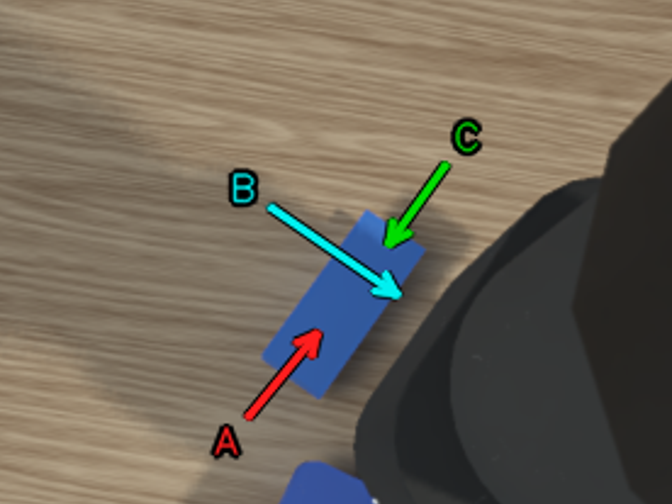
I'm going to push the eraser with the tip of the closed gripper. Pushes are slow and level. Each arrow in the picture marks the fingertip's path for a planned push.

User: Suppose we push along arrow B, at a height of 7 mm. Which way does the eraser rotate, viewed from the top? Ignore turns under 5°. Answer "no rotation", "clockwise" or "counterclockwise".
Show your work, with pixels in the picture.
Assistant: The push goes from [271, 207] to [396, 294].
In the picture, it goes mostly right.
The center of mass is at [342, 305].
The push's line passes above the center of mass.
Pushing right, above the center of mass, turns it clockwise.
Answer: clockwise
